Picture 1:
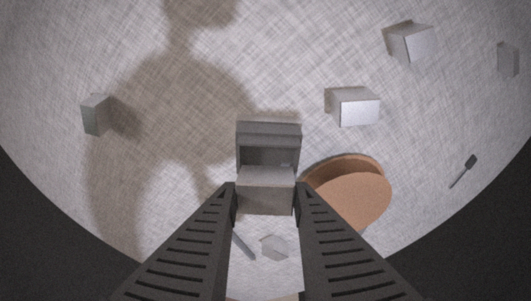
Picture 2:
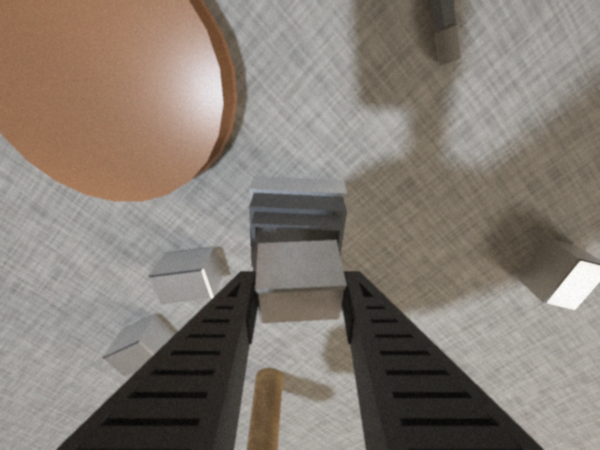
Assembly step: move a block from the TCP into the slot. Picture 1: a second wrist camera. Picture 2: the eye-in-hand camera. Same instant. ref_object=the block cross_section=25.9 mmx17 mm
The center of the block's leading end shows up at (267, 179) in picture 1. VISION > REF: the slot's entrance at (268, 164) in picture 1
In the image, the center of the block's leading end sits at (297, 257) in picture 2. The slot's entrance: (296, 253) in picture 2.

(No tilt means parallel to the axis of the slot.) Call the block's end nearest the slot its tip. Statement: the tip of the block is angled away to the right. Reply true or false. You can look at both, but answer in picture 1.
true
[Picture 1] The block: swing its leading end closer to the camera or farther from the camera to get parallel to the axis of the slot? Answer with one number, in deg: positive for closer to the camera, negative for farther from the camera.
10
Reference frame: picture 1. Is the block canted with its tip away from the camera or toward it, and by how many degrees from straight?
Tip away from the camera, 10°
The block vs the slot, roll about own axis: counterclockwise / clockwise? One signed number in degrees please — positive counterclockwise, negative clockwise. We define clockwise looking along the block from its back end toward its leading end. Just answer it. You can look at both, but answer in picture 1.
3
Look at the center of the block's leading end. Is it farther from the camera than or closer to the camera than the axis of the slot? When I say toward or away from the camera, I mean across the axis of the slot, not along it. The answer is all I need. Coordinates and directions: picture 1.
farther
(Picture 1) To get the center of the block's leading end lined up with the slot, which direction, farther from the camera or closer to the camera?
closer
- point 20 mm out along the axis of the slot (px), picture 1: (268, 188)
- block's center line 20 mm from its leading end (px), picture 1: (264, 201)
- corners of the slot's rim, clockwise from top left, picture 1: (239, 145), (298, 148), (293, 181), (240, 179)
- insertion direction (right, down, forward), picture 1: [0.00, -0.51, 0.86]
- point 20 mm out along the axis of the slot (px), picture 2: (295, 289)
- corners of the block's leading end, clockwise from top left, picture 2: (260, 243), (333, 240), (330, 270), (264, 273)
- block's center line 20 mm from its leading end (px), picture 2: (301, 306)
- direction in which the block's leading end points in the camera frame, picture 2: [-0.06, -0.65, 0.76]
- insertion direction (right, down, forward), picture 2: [0.00, -0.51, 0.86]
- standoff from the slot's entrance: 8.2 mm
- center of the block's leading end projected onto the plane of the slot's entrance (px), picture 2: (297, 244)
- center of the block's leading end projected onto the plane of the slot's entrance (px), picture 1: (267, 170)
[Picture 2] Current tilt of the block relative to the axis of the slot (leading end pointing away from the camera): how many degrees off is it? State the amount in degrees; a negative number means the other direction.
-10
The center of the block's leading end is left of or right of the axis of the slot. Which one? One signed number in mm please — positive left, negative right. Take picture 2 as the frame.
-0.4
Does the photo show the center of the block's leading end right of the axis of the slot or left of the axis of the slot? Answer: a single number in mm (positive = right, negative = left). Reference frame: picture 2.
0.4
